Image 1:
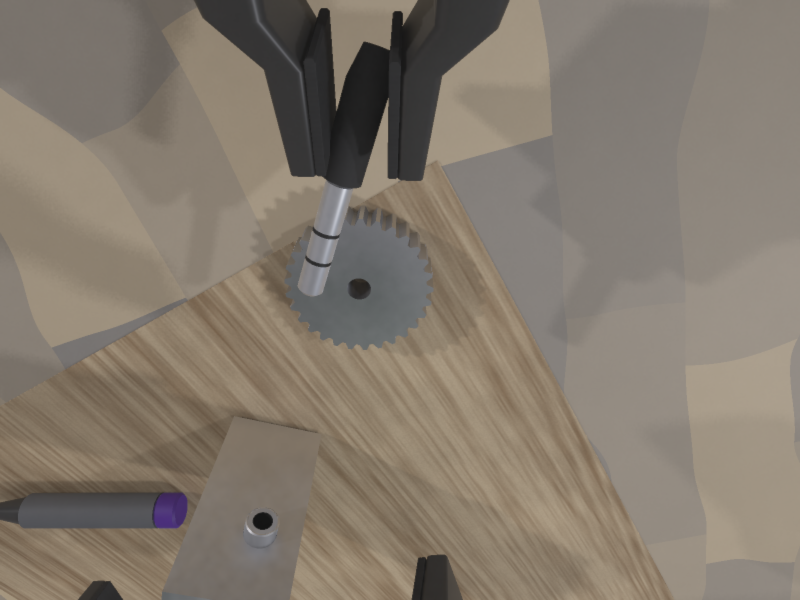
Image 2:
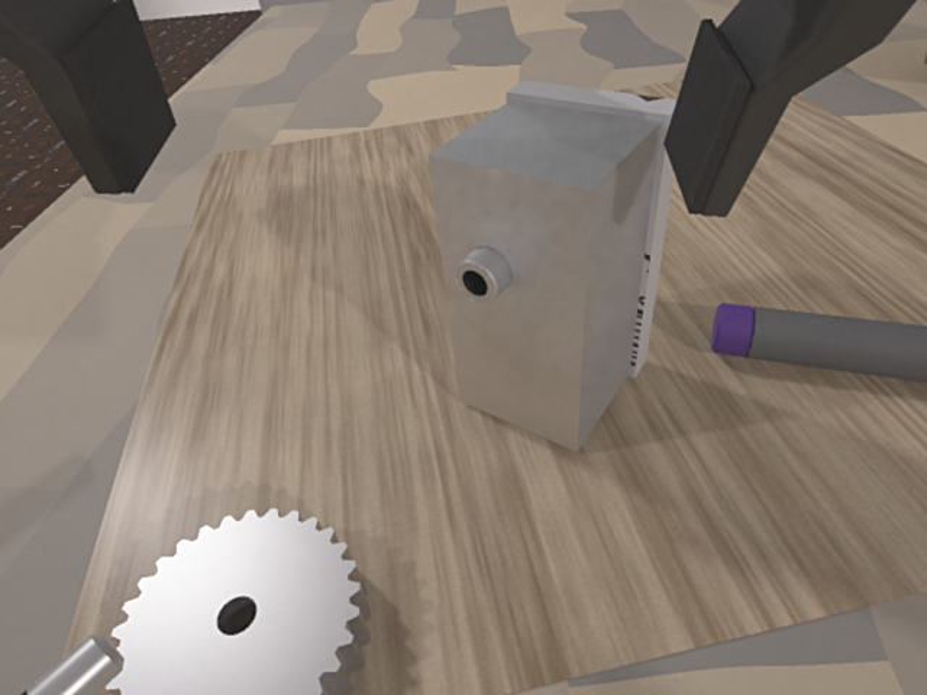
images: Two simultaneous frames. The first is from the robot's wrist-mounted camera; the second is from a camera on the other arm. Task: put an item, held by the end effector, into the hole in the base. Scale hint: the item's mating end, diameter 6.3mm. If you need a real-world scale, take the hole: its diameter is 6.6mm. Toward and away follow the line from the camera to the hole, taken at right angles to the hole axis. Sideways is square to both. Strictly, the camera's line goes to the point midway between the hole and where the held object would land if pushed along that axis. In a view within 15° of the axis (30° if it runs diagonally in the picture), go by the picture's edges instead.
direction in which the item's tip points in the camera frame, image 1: [-0.32, 0.82, 0.48]
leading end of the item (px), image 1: (309, 291)
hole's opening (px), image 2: (475, 283)
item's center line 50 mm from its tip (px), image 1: (367, 87)
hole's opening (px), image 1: (262, 521)
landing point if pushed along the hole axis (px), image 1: (261, 514)
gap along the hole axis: 88 mm
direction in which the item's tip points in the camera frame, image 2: [0.61, -0.56, 0.56]
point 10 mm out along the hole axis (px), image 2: (447, 308)
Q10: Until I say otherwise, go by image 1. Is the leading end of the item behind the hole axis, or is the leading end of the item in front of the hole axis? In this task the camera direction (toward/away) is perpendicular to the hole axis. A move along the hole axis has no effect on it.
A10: behind
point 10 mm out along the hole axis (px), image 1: (267, 501)
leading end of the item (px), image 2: (113, 646)
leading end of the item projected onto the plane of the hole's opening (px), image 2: (479, 293)
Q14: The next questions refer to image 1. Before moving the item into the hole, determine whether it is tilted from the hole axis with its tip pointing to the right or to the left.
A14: left
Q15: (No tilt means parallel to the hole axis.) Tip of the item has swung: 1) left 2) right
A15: 1
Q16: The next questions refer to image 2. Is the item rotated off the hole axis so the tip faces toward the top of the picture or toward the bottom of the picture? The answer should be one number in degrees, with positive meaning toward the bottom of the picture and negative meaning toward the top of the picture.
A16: 2
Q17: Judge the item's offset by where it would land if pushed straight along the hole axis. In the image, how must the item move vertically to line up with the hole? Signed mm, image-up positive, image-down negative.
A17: +2 mm
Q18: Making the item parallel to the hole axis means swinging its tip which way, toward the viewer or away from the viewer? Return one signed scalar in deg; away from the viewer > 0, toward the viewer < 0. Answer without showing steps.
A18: 2
